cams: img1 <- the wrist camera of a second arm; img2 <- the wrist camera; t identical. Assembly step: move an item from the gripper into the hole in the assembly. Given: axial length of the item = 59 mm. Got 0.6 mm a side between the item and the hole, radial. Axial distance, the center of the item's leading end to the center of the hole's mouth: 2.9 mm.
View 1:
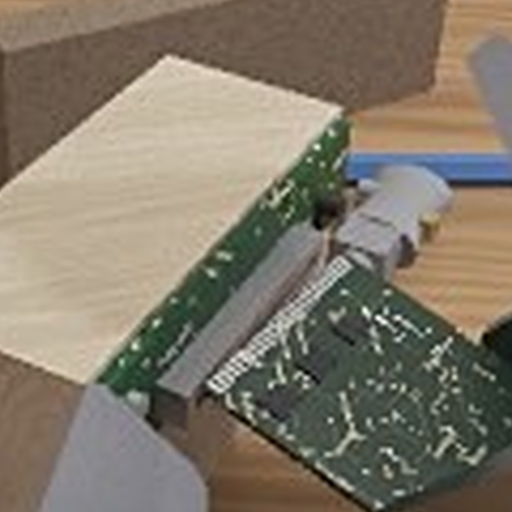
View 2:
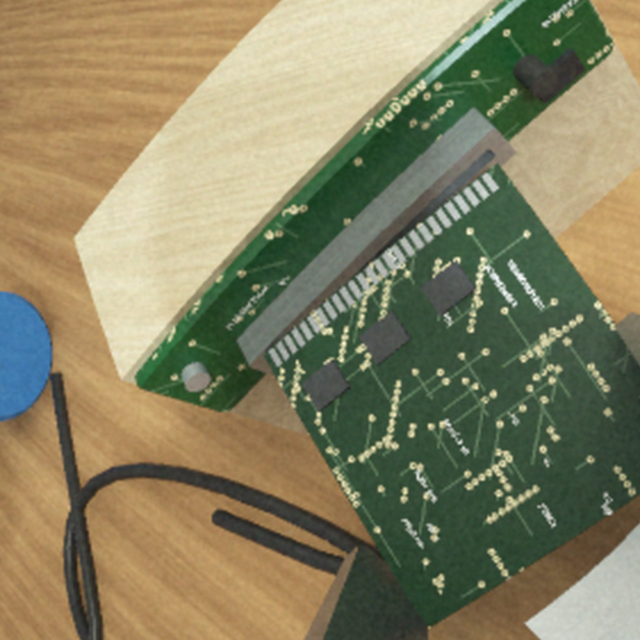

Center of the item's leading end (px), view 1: (275, 316)
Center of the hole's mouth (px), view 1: (261, 325)
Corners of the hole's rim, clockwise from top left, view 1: (318, 250), (317, 260), (195, 411), (195, 400)
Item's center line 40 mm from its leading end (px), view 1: (440, 431)
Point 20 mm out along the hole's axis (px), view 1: (351, 357)
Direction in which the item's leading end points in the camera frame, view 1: [-0.80, -0.56, 0.22]
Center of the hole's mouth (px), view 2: (378, 258)
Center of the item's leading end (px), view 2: (374, 261)
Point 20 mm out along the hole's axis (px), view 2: (430, 333)
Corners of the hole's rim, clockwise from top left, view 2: (270, 359), (489, 148), (496, 155), (279, 363)
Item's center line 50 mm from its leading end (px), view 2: (530, 502)
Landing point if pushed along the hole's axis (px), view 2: (367, 251)
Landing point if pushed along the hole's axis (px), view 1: (262, 311)
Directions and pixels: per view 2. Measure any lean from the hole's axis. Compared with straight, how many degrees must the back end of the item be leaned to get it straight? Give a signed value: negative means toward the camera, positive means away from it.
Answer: -16°
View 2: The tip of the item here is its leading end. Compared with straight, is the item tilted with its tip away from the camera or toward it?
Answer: It's tilted with its tip toward the camera.
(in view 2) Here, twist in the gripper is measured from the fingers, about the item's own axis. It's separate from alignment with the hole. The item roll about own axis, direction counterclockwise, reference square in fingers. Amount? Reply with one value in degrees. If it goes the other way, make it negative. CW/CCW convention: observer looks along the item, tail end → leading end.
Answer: 1
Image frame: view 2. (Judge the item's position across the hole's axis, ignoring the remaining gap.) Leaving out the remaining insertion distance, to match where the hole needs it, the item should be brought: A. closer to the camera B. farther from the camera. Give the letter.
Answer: B
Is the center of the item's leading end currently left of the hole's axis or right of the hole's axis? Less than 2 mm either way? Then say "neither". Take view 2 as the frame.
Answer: neither
